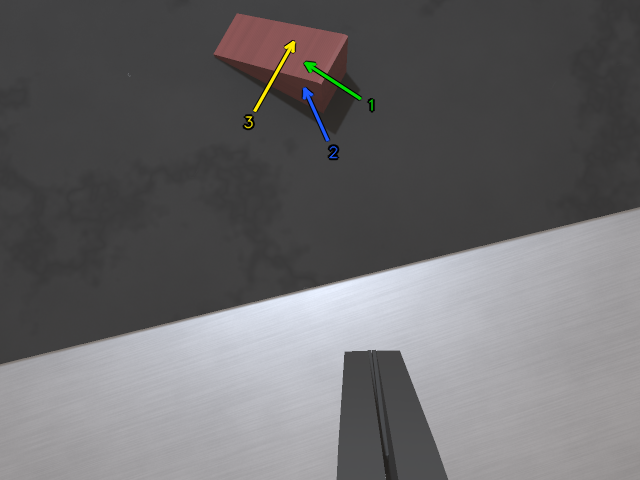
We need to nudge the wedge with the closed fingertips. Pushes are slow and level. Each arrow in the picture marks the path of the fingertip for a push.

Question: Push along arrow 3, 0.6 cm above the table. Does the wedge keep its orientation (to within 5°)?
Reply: No.
